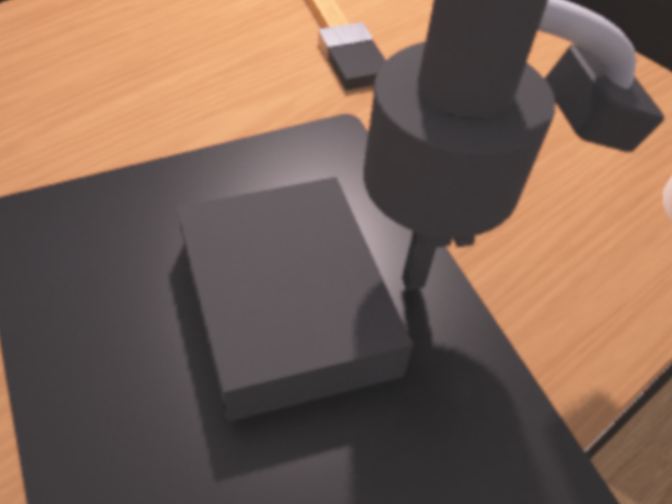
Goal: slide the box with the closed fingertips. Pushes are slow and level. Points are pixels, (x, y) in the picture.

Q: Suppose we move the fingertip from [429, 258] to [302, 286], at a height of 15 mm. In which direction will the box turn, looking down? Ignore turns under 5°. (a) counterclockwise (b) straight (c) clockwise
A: b
